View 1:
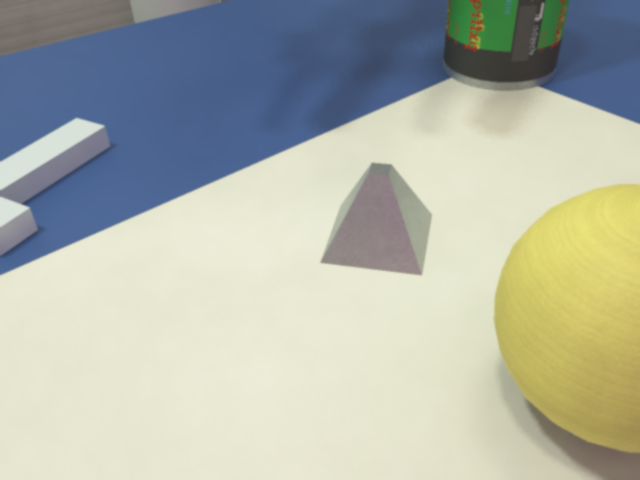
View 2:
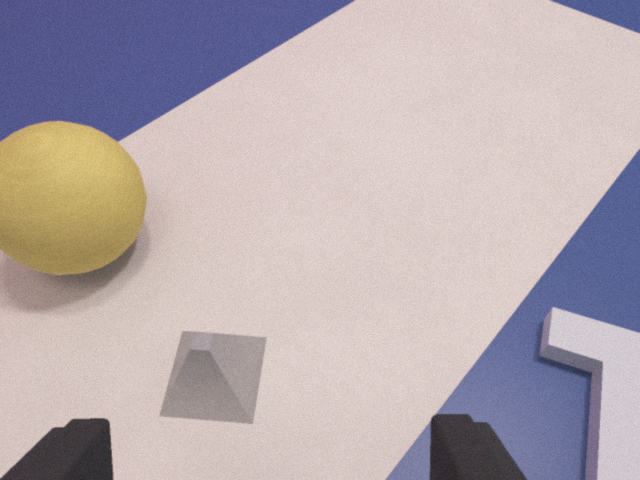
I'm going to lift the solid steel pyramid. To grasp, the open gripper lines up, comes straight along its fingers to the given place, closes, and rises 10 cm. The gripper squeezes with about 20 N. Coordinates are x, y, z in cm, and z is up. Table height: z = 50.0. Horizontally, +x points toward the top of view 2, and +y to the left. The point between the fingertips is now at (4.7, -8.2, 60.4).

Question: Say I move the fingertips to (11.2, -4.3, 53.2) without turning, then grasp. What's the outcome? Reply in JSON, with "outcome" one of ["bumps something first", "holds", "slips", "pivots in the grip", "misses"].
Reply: {"outcome": "slips"}

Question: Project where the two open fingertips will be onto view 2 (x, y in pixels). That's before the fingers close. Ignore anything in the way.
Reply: (112, 344) and (276, 342)
